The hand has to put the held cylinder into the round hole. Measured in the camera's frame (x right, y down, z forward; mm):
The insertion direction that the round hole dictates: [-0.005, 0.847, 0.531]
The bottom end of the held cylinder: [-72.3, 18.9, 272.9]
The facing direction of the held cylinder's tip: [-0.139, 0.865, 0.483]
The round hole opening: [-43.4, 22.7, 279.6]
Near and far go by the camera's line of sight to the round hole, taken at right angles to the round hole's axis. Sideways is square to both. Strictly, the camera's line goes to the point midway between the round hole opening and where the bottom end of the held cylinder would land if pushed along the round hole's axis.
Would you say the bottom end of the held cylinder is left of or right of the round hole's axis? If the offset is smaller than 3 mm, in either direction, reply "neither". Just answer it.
Left

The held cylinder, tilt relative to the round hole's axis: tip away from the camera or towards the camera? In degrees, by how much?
Towards, 1°

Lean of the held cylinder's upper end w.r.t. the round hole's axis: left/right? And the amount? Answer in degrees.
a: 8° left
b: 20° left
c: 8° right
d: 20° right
c
